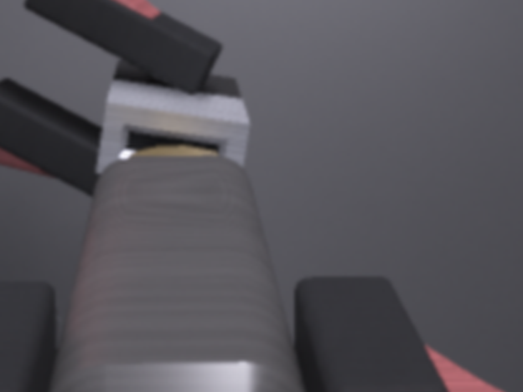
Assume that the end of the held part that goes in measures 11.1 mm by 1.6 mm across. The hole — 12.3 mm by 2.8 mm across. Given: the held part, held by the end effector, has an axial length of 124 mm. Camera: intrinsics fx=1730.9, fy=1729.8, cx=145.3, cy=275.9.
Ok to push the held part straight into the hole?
Not yet. Twist the held part 9.7° clockwise, as seen from its tail end. Then push it straight in.

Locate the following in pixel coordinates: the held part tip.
(172, 149)

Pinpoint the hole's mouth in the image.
(172, 148)

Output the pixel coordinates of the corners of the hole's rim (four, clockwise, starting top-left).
(128, 131), (220, 145), (217, 165), (125, 151)

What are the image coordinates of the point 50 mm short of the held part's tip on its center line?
(173, 225)

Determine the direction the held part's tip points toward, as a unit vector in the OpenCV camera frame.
[0.01, -0.23, 0.97]

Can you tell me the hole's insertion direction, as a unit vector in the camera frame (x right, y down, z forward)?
[0.01, -0.23, 0.97]

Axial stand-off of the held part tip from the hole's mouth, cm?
Hard to tell from nearly end-on: roughly 0.00 to 1.90 cm. A look from the side would settle it.

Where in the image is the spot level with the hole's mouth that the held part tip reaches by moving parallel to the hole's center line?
(172, 148)

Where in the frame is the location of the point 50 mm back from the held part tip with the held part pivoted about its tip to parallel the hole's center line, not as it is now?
(173, 225)
